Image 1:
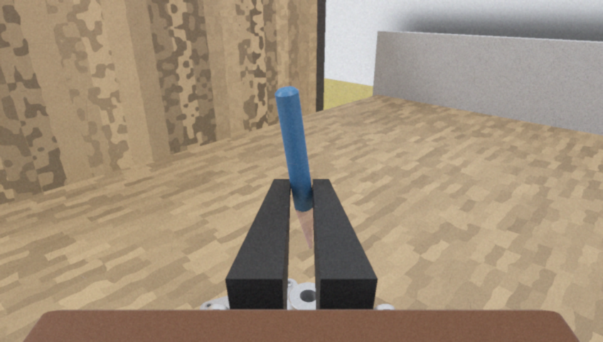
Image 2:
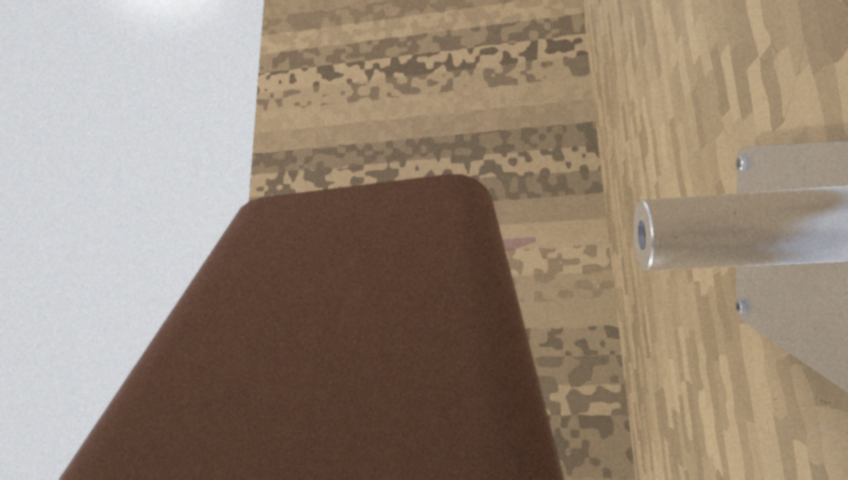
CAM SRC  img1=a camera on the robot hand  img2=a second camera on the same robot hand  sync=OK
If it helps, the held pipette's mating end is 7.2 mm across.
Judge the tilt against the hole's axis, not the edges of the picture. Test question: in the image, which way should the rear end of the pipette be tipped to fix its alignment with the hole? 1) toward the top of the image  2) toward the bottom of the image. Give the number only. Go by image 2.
1
